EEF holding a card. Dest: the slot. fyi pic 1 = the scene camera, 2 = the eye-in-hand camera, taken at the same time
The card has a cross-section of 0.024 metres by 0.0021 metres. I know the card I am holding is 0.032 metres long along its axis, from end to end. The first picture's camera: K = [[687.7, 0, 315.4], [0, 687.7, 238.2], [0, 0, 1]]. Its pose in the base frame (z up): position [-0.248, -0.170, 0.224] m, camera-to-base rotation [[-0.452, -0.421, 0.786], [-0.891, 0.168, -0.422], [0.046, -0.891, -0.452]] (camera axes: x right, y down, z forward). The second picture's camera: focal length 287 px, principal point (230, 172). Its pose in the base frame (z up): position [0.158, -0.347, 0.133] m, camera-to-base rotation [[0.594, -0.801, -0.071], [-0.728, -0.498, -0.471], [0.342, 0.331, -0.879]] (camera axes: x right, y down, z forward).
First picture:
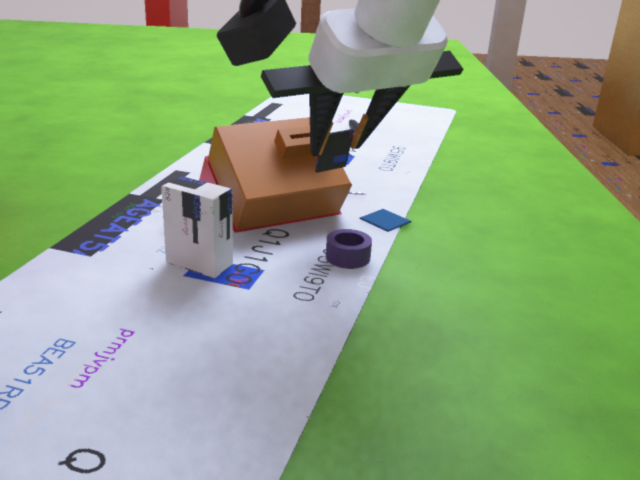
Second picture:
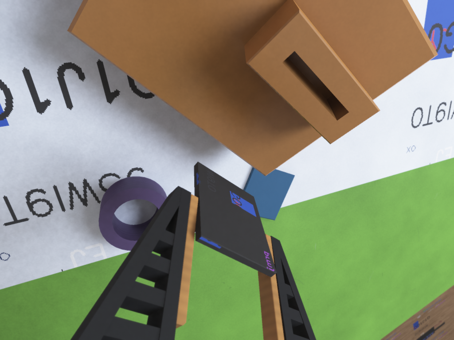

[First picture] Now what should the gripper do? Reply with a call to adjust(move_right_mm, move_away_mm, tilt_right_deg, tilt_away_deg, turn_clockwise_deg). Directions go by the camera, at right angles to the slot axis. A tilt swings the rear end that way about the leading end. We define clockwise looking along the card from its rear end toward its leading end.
adjust(-25.4, 29.9, 9, -8, 3)
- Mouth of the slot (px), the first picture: (306, 135)
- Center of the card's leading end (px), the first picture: (330, 169)
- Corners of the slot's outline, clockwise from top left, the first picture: (289, 134), (320, 131), (322, 135), (291, 139)
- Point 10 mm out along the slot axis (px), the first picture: (309, 125)
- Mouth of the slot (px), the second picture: (317, 88)
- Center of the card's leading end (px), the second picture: (225, 181)
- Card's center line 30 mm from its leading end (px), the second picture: (237, 251)
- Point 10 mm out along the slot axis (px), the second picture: (326, 107)
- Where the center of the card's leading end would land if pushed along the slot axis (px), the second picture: (225, 167)
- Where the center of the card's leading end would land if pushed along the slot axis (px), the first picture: (327, 175)
